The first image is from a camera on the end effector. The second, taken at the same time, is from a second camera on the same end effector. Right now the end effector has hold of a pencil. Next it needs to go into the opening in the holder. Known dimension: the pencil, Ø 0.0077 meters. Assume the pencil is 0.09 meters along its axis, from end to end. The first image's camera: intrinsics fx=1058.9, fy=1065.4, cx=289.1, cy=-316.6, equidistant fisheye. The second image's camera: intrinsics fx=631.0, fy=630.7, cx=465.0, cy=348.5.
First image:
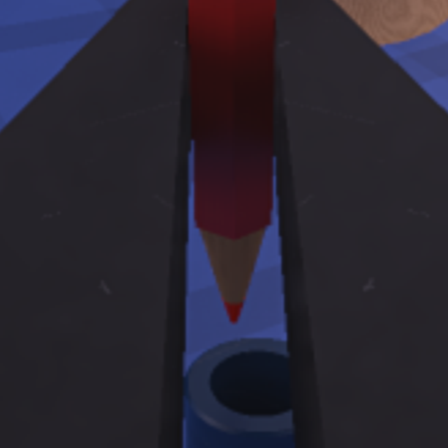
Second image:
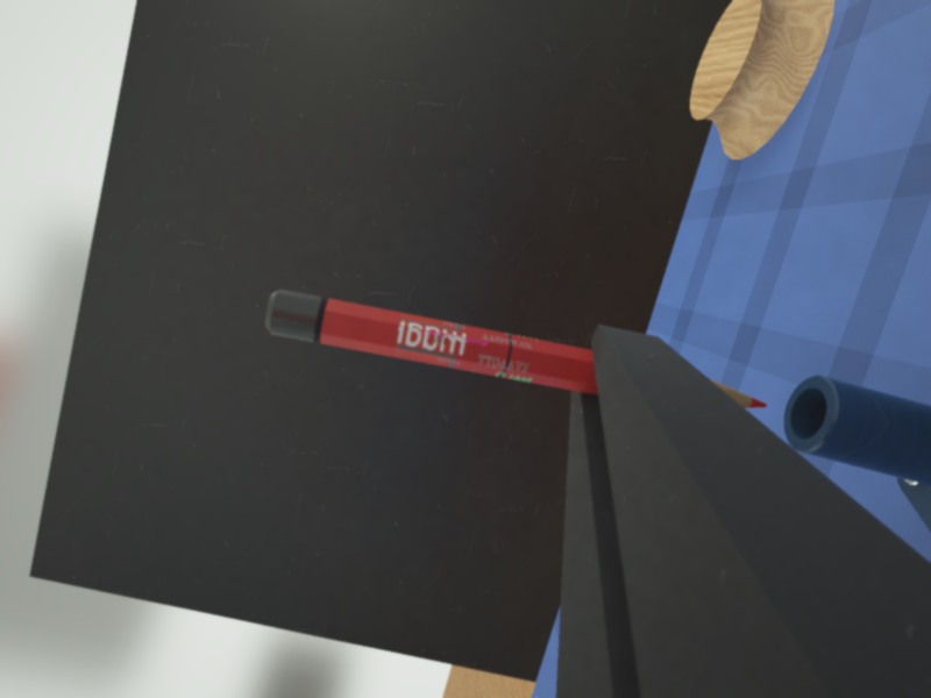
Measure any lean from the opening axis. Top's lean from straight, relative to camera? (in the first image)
4° toward the camera.
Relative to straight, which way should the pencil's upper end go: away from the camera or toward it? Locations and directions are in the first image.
Its upper end should go away from the camera.
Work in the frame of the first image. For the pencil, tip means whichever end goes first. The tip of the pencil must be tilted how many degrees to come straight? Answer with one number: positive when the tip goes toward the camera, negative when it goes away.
+4°
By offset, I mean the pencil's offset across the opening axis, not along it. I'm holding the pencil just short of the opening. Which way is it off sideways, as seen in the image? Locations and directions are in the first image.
Left.
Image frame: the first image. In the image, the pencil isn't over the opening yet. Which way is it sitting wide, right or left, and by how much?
Left, 2.6 mm
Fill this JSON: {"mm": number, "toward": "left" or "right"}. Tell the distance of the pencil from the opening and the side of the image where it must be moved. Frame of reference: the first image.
{"mm": 2.6, "toward": "right"}
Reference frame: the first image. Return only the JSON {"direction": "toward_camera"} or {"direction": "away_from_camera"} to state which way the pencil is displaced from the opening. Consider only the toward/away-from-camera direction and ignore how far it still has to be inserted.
{"direction": "away_from_camera"}
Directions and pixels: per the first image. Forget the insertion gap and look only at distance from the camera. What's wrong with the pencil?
Too far from the camera.
